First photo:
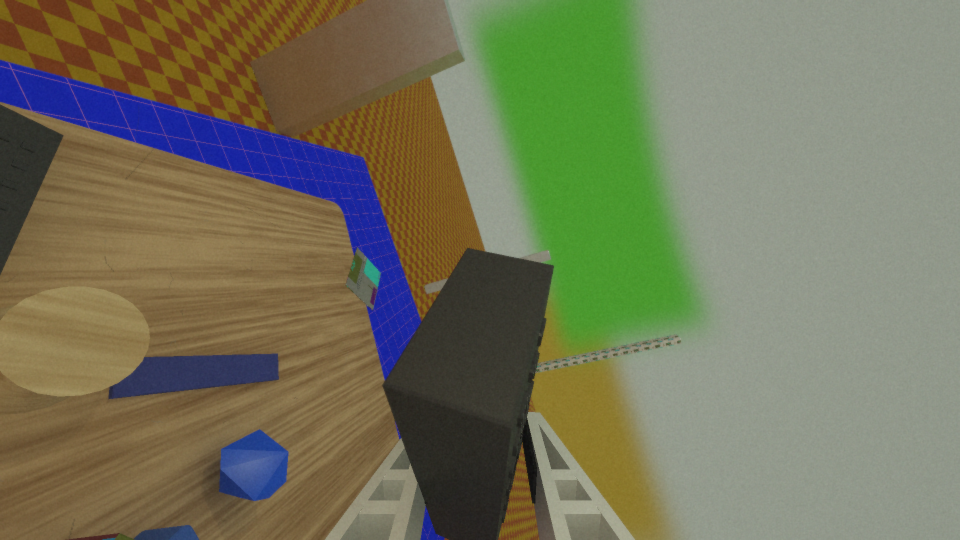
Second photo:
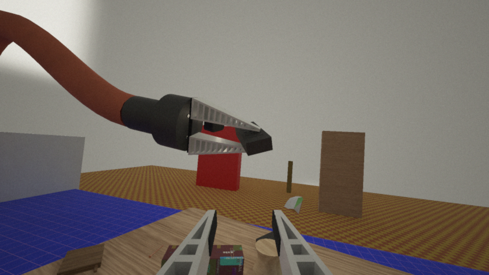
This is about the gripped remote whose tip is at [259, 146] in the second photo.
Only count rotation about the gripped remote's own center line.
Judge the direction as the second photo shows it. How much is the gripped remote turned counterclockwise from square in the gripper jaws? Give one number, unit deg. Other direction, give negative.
19
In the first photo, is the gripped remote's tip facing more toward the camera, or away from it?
Away
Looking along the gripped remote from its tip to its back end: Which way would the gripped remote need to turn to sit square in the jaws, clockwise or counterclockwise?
Clockwise
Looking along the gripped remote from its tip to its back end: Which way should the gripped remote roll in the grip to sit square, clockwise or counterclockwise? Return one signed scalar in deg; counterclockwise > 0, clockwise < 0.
-19
